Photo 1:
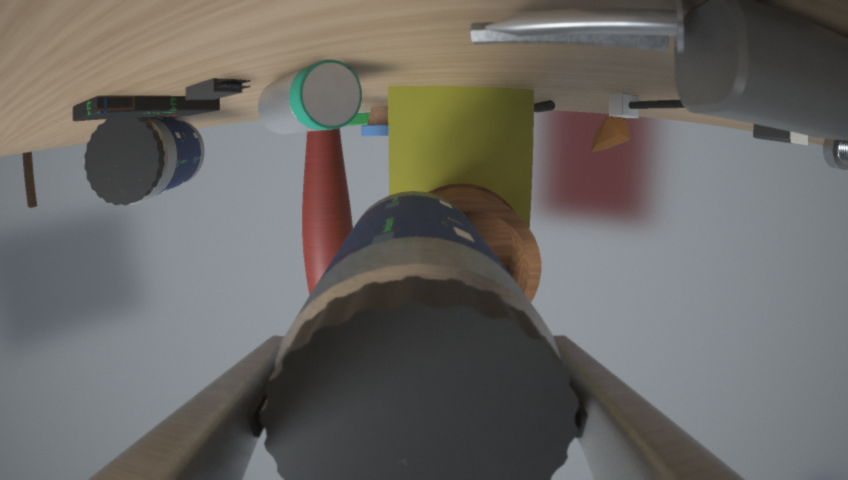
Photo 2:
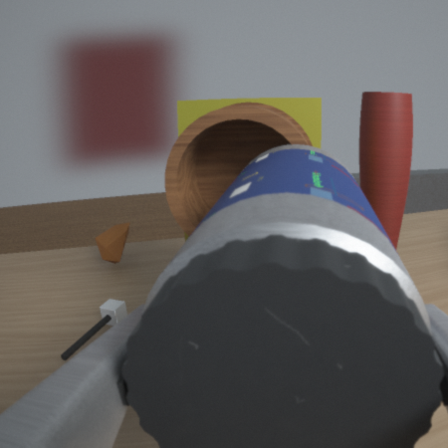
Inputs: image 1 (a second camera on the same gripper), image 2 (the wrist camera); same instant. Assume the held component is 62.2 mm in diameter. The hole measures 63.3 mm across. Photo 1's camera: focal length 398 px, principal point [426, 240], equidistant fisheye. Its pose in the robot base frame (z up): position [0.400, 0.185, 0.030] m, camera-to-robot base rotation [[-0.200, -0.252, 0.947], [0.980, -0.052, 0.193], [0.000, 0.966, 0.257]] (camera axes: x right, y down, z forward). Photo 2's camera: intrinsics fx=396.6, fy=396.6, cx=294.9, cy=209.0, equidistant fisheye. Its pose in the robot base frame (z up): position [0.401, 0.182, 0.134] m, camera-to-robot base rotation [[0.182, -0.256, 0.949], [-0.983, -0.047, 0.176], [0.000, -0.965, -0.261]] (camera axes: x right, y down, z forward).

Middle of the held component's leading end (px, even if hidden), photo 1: [413, 255]
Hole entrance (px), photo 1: [468, 273]
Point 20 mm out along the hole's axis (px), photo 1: [473, 288]
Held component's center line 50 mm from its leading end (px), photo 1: [414, 293]
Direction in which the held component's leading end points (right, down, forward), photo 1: [-0.04, -0.24, 0.97]
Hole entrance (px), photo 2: [239, 185]
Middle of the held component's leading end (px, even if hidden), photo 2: [296, 209]
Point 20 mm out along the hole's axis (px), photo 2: [233, 194]
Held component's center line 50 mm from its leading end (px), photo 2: [293, 248]
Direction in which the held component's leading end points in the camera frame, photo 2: [0.02, -0.28, 0.96]
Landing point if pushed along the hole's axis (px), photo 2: [296, 206]
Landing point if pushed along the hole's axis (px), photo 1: [413, 252]
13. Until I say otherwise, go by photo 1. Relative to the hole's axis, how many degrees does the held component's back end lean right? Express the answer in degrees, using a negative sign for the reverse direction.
2
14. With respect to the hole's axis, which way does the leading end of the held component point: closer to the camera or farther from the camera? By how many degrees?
Farther, 1°
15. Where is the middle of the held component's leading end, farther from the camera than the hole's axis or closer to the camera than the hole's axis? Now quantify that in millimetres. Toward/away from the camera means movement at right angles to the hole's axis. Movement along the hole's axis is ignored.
Closer, 15 mm
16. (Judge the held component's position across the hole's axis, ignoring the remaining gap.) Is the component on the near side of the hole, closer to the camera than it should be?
Yes
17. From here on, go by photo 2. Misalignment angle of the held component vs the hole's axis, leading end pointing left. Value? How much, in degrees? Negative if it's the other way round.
-2
